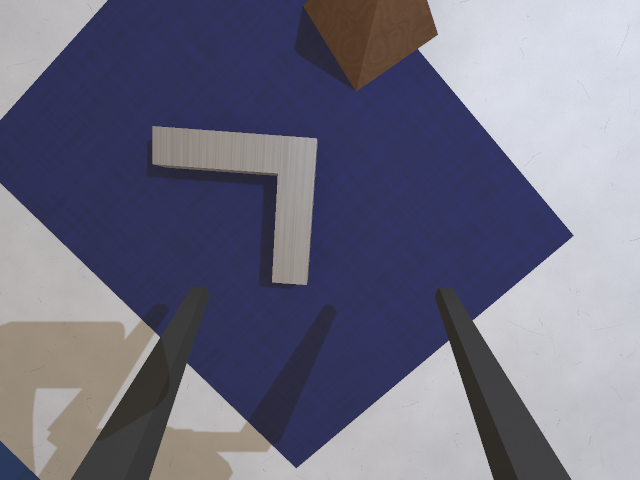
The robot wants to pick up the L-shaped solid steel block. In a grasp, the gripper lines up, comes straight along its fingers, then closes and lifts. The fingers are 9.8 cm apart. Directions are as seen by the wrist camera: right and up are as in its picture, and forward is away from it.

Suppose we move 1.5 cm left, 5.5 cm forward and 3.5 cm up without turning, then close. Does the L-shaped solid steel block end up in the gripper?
Yes

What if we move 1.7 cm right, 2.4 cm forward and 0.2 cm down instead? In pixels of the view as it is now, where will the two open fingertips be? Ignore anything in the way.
(259, 285) and (451, 286)

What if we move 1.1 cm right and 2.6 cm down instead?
(232, 349) and (461, 351)

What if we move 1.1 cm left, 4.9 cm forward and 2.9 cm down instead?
(220, 325) and (384, 326)

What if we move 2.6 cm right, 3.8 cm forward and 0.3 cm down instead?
(280, 283) and (456, 284)

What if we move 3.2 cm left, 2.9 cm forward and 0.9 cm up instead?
(168, 263) and (353, 264)

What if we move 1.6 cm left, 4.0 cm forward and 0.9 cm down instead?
(206, 294) and (379, 294)

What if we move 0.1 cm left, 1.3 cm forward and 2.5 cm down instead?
(216, 337) and (423, 338)
